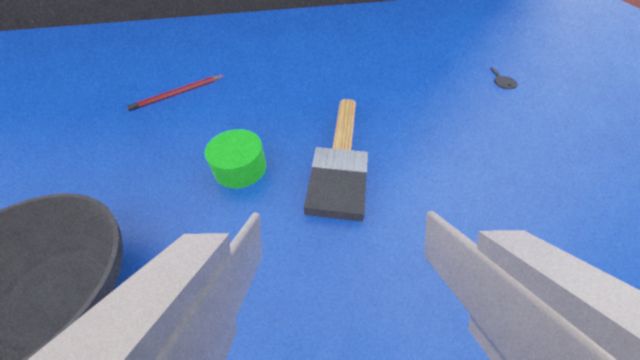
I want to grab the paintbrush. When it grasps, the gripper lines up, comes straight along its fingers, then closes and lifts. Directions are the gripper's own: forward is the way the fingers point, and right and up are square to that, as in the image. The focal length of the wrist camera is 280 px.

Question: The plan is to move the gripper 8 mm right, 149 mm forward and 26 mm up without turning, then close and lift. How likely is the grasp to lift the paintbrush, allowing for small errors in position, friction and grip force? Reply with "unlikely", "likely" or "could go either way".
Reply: could go either way

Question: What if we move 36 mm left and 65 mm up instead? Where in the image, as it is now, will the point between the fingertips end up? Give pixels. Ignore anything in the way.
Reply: [256, 86]

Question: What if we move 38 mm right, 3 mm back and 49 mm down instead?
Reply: [422, 334]
